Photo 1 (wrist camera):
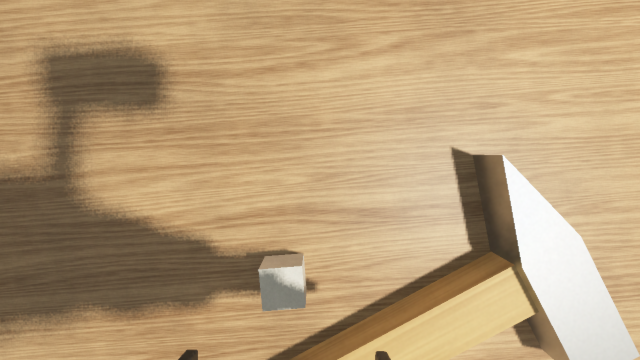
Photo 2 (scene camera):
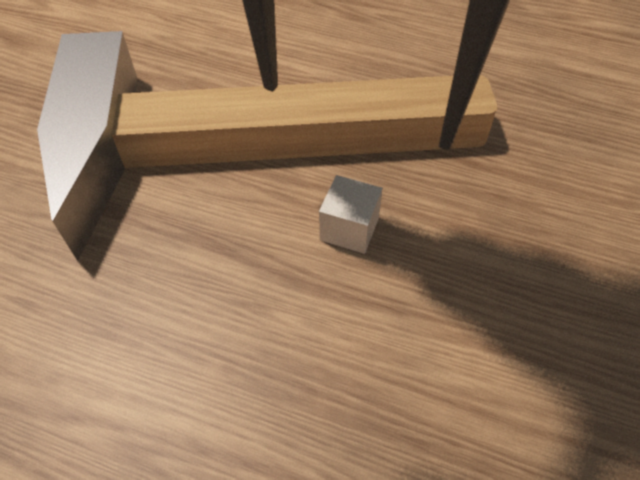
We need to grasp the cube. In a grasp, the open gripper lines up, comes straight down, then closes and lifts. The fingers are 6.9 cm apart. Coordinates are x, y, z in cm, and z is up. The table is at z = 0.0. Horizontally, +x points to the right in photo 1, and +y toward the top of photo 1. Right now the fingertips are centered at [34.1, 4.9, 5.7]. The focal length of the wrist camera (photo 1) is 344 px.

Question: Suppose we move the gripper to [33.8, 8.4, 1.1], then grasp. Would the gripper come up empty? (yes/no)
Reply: yes

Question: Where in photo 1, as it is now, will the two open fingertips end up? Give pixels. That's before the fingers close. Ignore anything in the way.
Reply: [219, 236] and [353, 237]

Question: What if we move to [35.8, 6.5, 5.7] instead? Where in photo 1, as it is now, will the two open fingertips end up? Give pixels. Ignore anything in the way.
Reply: [240, 312] and [418, 314]

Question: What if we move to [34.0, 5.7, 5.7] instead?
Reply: [195, 333] and [373, 335]

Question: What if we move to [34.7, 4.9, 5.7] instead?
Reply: [212, 355] and [389, 356]
